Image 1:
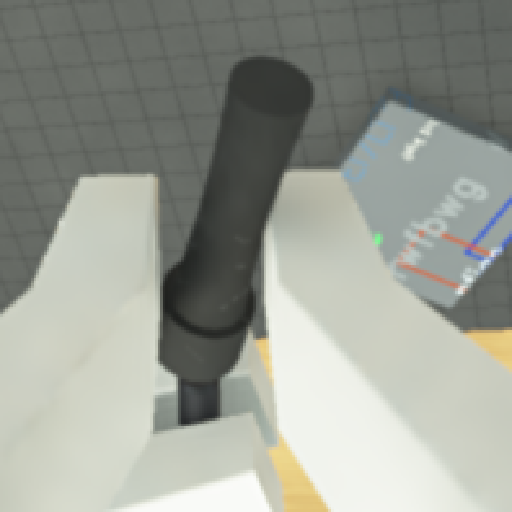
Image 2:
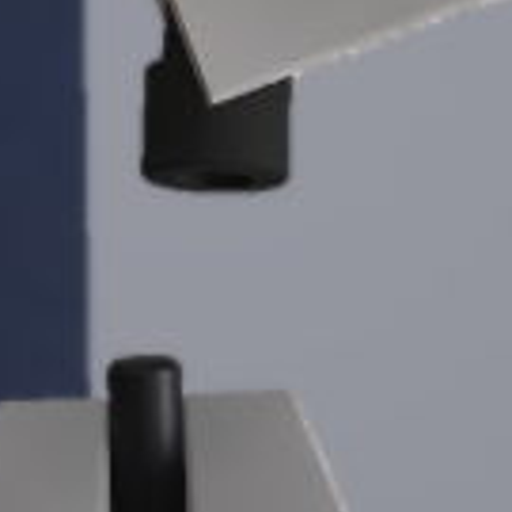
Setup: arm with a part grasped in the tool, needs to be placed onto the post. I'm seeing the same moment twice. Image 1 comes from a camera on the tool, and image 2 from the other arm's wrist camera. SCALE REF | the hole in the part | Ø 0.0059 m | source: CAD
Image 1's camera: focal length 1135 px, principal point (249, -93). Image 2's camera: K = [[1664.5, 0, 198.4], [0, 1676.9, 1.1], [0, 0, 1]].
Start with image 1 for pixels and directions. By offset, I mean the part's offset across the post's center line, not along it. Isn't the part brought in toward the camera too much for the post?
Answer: Yes

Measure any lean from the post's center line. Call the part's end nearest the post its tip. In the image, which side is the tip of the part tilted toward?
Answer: Left

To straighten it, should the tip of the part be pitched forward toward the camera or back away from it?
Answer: The tip should be pitched forward toward the camera.

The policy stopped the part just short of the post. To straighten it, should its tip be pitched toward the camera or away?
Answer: Its tip should be pitched toward the camera.
